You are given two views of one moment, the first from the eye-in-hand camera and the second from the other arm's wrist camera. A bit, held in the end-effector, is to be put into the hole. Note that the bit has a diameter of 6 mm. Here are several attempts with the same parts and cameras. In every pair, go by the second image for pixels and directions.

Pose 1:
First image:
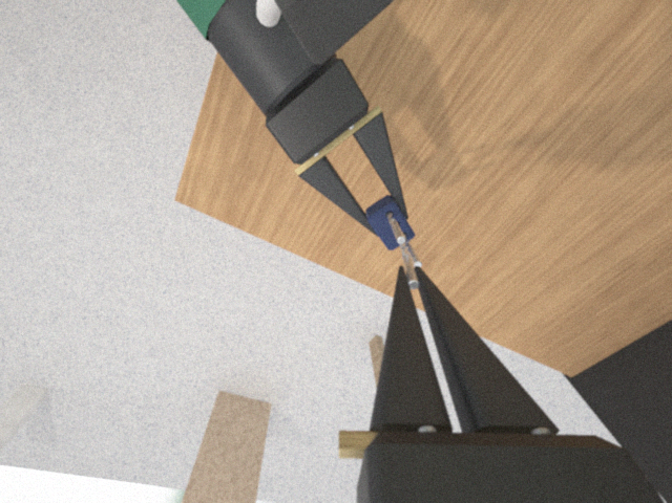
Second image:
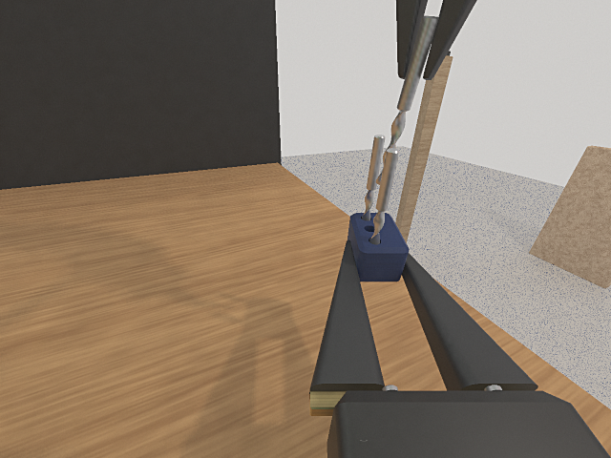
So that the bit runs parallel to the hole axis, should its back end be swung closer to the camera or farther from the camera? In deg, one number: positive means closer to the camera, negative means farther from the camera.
-6

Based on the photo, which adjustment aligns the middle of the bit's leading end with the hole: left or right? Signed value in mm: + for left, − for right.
1.2

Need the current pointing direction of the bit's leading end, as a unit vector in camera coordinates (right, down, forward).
[-0.05, 0.74, 0.67]

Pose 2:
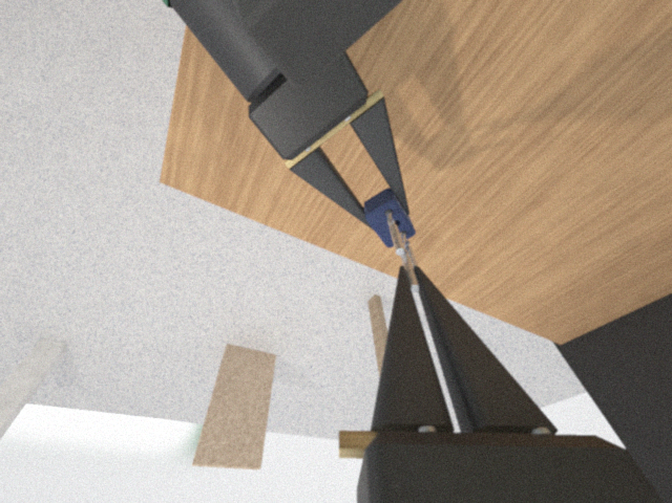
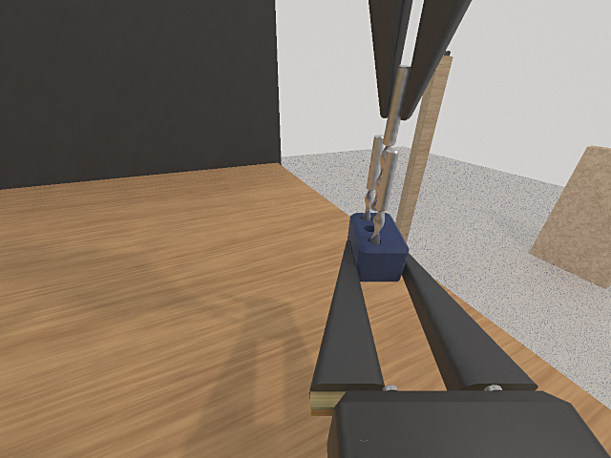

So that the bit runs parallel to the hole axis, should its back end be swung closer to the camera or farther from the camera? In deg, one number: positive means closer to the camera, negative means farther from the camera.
-6

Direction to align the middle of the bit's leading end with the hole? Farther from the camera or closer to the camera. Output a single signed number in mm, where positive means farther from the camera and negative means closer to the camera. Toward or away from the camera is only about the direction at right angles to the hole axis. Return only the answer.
1.6

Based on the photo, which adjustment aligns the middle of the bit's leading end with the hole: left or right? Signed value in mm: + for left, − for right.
0.7

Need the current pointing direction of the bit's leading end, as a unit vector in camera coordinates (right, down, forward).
[0.02, 0.75, 0.66]

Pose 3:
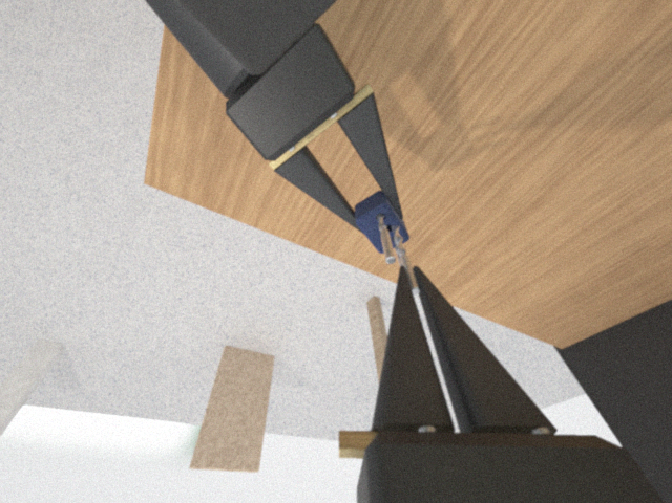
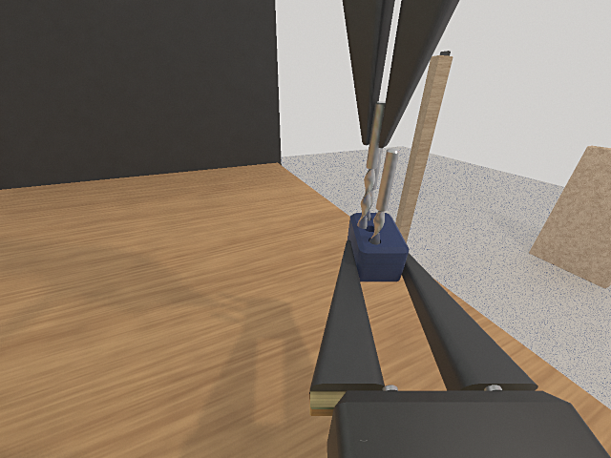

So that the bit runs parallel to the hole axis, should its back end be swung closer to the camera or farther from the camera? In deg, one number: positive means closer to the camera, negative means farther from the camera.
0

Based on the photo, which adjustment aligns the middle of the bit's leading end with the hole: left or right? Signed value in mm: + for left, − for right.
-5.1

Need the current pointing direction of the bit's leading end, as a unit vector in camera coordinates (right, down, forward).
[0.00, 0.82, 0.57]

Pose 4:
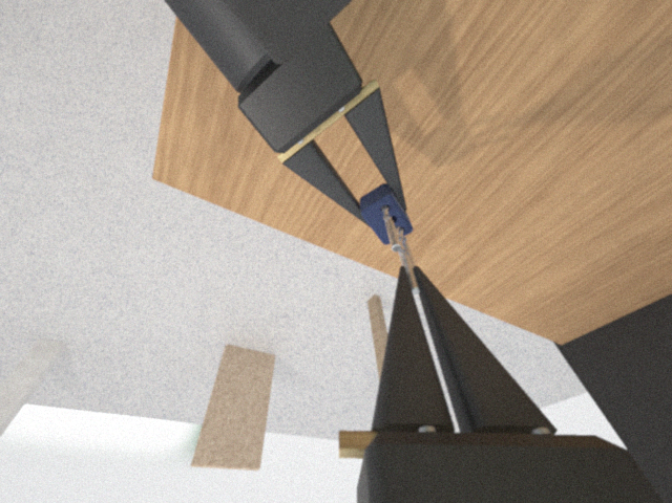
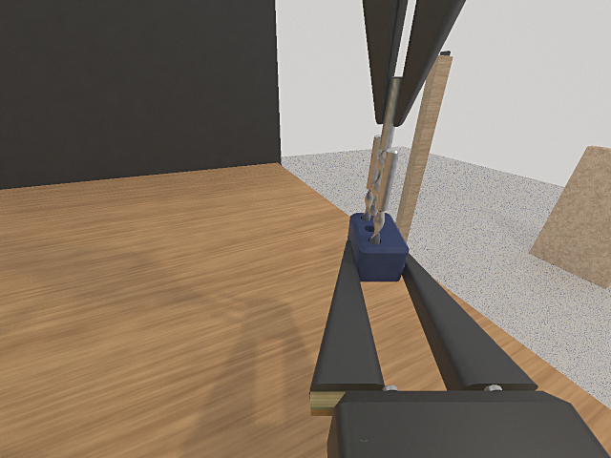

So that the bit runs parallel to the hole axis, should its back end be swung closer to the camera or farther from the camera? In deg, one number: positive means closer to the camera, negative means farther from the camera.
0

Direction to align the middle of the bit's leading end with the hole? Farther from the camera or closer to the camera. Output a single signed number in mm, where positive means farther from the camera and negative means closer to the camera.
0.0

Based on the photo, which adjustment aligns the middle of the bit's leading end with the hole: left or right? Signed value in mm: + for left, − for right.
0.0

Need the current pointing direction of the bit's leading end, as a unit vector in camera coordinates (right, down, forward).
[0.00, 0.82, 0.57]

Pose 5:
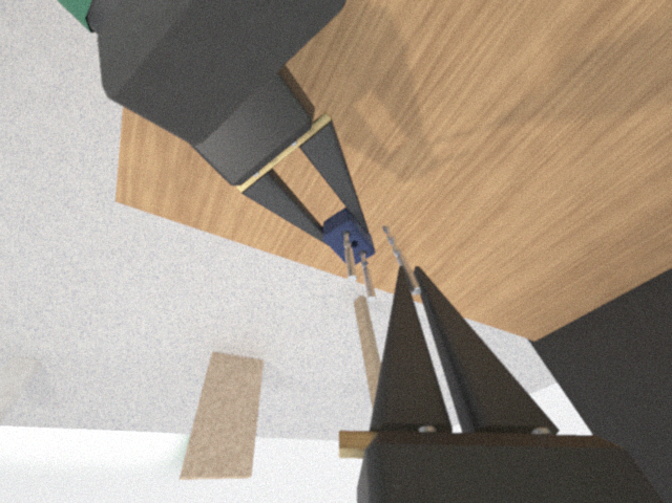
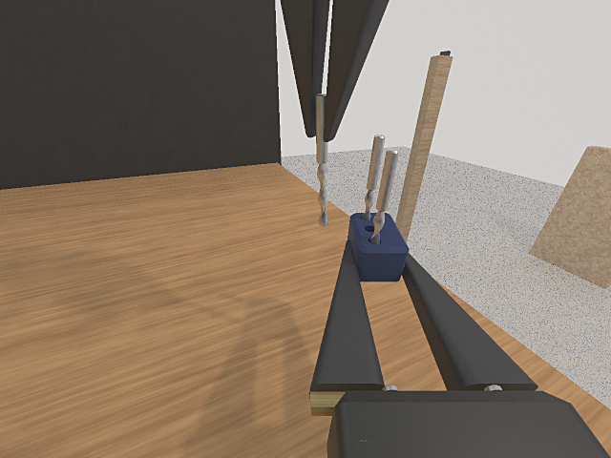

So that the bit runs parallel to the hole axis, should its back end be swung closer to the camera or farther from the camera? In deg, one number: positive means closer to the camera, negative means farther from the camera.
2

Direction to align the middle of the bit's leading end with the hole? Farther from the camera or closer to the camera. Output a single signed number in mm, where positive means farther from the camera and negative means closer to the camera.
7.4

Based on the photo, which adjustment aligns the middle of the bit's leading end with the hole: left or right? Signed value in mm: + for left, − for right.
-28.7

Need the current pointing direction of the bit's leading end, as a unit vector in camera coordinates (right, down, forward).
[0.05, 0.84, 0.54]

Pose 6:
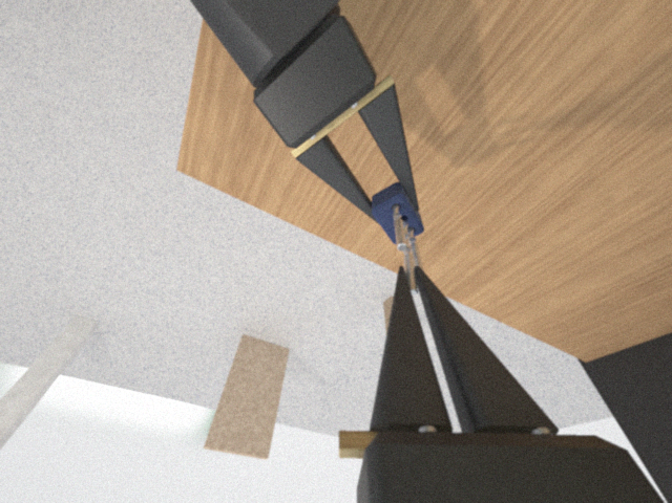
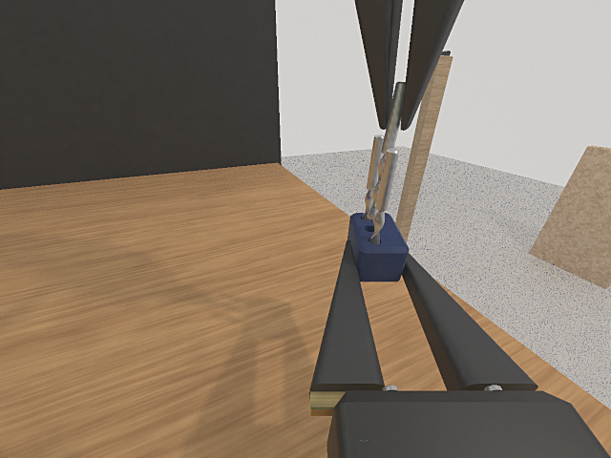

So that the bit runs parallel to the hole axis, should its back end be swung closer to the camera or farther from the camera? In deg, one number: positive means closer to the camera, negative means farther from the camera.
3

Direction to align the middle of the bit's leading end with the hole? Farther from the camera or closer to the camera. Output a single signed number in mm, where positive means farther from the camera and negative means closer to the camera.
1.5

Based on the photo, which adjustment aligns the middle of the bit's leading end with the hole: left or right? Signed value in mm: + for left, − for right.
-0.3

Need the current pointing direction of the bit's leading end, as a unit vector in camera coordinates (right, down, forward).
[-0.05, 0.84, 0.54]
